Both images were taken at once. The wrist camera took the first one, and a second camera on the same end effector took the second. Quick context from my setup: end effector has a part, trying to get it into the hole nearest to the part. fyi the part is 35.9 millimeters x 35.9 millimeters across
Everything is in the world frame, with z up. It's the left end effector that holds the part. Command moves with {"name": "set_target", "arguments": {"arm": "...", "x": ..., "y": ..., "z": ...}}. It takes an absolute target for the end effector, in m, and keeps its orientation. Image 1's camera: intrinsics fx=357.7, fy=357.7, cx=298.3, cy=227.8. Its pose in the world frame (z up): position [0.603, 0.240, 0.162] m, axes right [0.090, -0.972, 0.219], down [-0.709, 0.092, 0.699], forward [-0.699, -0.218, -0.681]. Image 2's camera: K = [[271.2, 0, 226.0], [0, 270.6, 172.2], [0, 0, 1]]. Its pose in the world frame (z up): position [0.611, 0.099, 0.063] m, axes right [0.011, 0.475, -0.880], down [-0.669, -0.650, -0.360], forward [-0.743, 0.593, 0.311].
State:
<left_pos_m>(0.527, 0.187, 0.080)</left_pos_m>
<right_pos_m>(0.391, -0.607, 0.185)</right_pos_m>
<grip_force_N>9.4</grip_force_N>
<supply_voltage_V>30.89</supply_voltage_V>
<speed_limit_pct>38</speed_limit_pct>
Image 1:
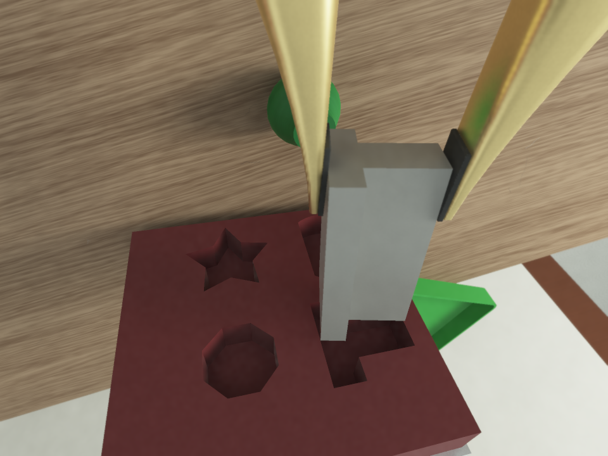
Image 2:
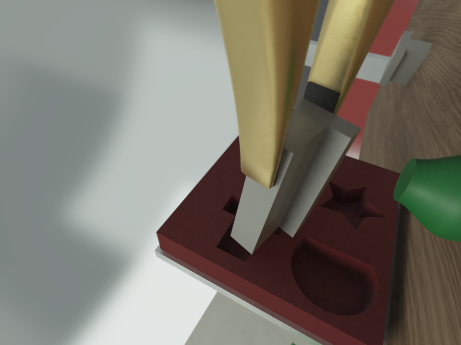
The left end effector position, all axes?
(0.527, 0.187, 0.080)
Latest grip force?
9.4 N
